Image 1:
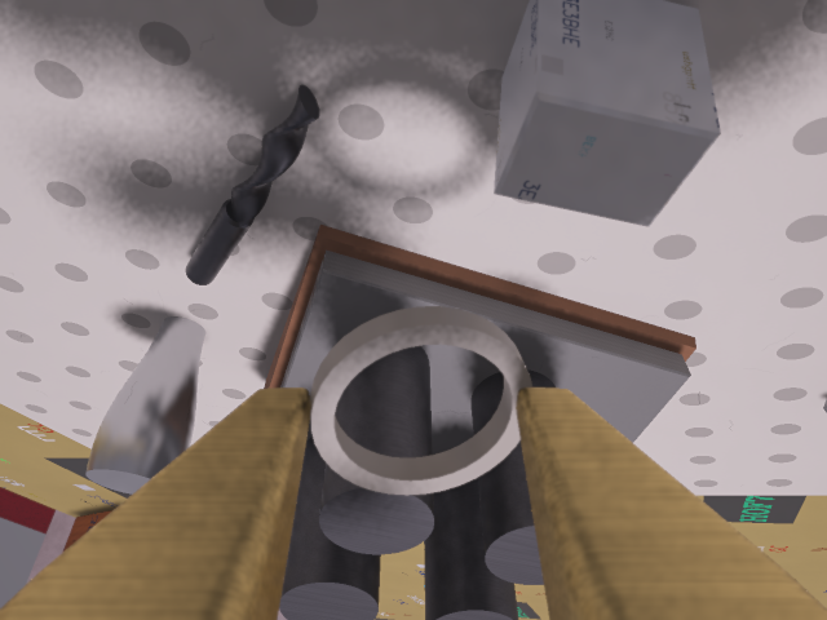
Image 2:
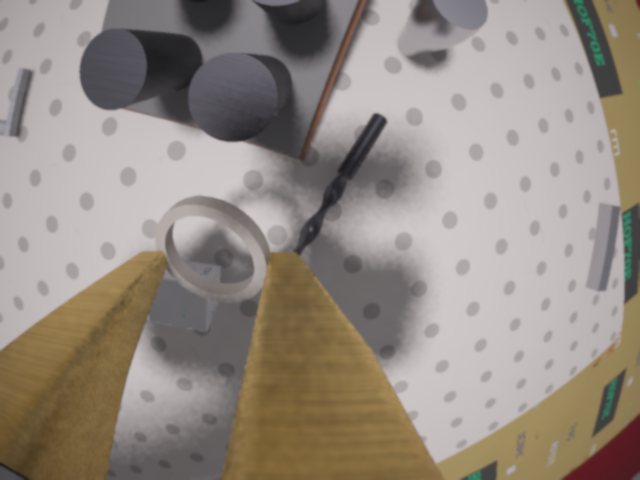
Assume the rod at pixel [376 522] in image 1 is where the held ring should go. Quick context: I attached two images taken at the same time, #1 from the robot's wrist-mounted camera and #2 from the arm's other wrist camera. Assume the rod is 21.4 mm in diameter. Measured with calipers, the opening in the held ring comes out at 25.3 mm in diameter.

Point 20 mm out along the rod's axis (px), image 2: (203, 112)
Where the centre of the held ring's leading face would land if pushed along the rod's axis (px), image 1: (419, 376)
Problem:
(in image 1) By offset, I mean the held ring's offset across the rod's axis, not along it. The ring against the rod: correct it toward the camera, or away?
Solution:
away
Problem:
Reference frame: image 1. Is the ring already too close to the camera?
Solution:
Yes
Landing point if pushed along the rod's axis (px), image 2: (218, 240)
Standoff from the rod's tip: 4.0 mm
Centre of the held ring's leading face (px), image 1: (419, 395)
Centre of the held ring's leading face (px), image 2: (214, 247)
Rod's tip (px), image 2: (231, 98)
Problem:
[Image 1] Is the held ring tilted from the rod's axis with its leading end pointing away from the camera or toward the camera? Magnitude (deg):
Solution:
5 degrees away
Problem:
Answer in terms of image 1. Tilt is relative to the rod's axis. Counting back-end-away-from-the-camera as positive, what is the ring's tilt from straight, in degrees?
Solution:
-5 degrees
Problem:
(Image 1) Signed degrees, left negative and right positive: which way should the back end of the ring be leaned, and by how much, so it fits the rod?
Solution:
-8°
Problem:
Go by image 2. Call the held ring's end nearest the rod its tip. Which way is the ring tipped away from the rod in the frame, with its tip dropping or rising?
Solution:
rising
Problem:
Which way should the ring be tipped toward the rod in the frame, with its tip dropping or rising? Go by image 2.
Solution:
dropping
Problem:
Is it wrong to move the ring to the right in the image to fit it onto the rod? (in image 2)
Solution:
No
